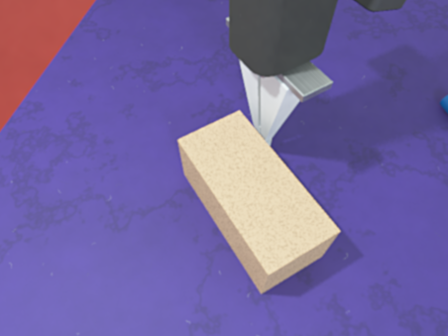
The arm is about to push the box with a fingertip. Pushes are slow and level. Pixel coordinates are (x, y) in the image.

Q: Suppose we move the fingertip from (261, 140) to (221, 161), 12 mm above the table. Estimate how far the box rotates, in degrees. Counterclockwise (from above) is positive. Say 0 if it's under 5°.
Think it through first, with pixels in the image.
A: In the image, it goes mostly left.
The center of mass is at (249, 198). Projected to the push's height, it's at (248, 206).
The push's line passes above the center of mass.
Pushing left, above the center of mass, turns it counterclockwise.
Answer: 21
